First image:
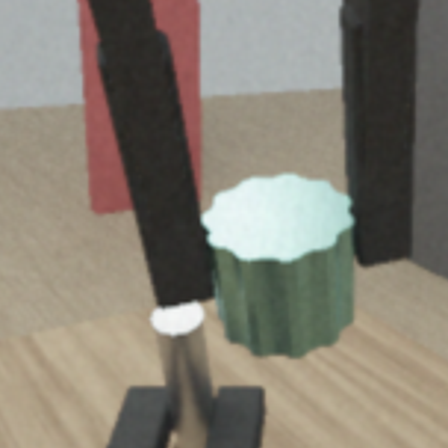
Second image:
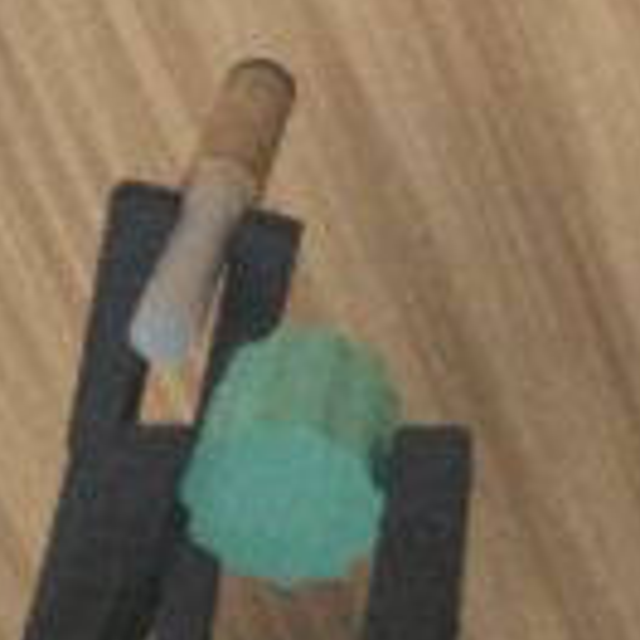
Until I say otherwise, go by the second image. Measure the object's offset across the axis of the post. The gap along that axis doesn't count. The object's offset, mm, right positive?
19.0 mm

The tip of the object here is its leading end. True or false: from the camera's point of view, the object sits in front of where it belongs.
False
